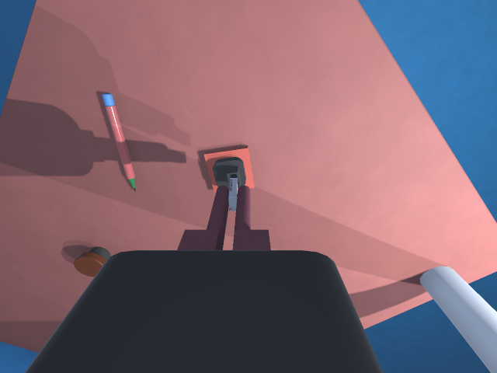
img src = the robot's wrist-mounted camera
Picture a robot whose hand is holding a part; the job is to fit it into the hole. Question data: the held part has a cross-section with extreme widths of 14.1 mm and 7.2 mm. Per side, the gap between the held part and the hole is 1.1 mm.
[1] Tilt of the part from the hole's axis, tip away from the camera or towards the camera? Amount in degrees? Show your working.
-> If it were straight, the part would be seen about 29° from end-on
It's seen about 25° from end-on
Its rear end leans 29 - 25 = 4° towards the camera, so its tip points away from the camera
Answer: Away, 4°
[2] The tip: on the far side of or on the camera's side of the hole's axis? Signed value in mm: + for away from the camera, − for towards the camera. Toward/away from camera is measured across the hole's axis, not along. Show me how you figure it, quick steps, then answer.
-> Tip at x=233, y=183, hole at x=233, y=180
Gap along the axis ≈ 23.3 mm
Pushed straight in, it lands at x=235, y=174
Its miss has a component of 6.4 px towards the camera
Scale that way ≈ 0.77 px/mm
Offset = 6.4 / 0.77 = 8.3 mm
Answer: -8.3
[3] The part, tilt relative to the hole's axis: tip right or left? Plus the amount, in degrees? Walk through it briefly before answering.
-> Tip at x=233, y=183
30 mm back along its center line: x=233, y=198
If it were straight, that would be at x=231, y=199
The difference has a component of 1.3 px right
At about 1.1 px/mm, that's 1.3 / 1.1 = 1.2 mm
Its rear end leans asin(1.2 / 30) = 2° that way, so its tip points left
Answer: Left, 2°
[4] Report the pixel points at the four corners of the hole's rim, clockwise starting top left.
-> x=228, y=174, x=236, y=173, x=238, y=186, x=231, y=187
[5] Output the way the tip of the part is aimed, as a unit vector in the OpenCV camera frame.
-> [-0.05, -0.44, 0.90]
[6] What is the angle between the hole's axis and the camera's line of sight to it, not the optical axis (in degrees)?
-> 28°
